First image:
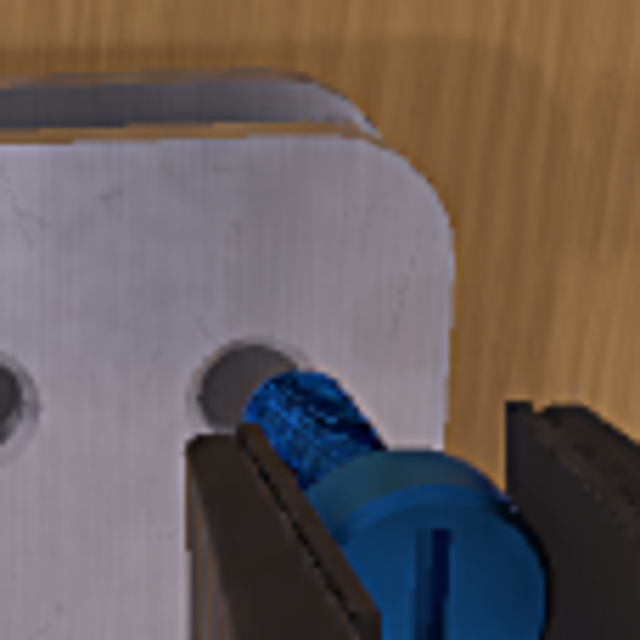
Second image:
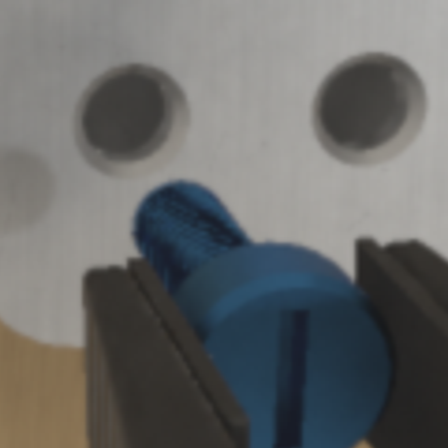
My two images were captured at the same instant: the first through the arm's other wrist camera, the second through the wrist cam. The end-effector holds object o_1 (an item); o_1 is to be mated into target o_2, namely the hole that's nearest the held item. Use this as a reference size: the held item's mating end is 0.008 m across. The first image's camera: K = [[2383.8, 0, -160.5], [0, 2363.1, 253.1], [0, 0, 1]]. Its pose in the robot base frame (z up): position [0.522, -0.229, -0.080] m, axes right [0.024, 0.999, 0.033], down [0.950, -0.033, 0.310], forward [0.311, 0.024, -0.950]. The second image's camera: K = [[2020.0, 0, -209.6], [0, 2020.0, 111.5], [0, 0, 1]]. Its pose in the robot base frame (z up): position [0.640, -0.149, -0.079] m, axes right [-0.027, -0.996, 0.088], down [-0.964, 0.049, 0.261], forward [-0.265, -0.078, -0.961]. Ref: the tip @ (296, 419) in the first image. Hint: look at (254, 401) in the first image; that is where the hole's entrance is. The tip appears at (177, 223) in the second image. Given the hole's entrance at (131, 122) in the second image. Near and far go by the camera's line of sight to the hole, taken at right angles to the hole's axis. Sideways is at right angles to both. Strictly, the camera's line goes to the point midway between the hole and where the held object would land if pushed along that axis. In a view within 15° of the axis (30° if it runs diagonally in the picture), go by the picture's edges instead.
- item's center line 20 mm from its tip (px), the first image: (374, 531)
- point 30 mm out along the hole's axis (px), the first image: (345, 570)
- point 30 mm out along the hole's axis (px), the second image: (231, 228)
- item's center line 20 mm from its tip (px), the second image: (243, 315)
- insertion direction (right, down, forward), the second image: [-0.09, -0.26, 0.96]
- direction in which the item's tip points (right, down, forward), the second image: [-0.06, -0.29, 0.96]
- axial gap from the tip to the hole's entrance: 14.9 mm
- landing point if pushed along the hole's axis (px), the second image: (132, 170)
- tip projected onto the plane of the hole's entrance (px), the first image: (254, 346)
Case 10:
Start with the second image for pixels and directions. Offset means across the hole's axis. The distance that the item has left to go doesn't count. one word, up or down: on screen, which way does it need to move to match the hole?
up
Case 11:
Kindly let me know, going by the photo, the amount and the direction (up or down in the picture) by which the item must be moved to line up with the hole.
Up, 4.5 mm
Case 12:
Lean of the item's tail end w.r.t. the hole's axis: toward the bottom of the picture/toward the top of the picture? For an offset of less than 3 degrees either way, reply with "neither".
neither
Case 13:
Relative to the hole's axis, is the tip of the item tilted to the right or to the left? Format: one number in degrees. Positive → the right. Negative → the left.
2
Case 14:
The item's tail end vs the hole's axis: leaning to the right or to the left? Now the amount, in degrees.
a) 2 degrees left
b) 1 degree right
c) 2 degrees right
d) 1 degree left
a
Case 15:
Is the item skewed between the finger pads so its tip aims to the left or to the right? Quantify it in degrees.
0 degrees
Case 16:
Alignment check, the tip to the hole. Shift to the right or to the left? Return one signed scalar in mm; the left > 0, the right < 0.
0.3
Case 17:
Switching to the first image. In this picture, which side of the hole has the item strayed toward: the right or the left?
It has strayed toward the right.
